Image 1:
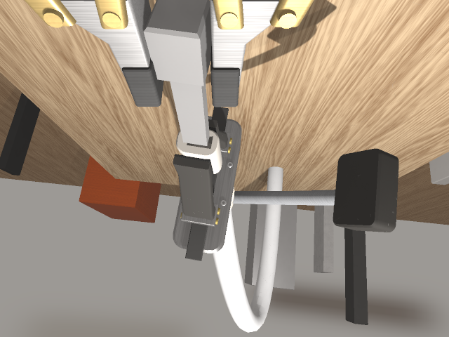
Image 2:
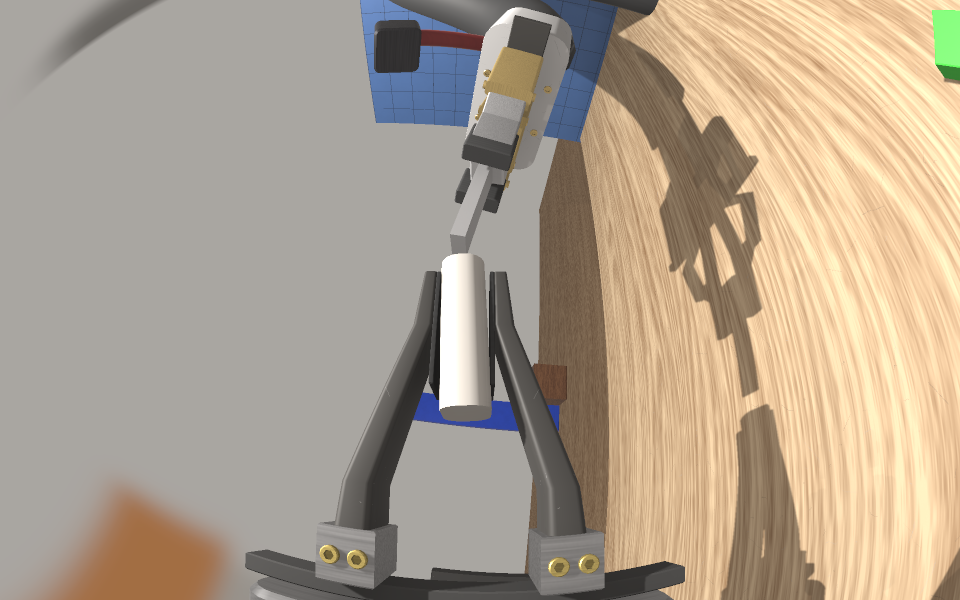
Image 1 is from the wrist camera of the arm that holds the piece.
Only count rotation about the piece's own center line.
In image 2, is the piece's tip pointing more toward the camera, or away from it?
toward
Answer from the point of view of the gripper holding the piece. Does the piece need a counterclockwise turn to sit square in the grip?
yes
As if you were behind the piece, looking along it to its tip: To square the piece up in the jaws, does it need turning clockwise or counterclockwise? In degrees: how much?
counterclockwise, 10 degrees
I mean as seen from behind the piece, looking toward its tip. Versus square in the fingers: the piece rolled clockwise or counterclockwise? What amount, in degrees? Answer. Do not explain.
clockwise, 10 degrees
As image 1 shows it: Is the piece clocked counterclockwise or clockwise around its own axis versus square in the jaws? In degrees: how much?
clockwise, 10 degrees
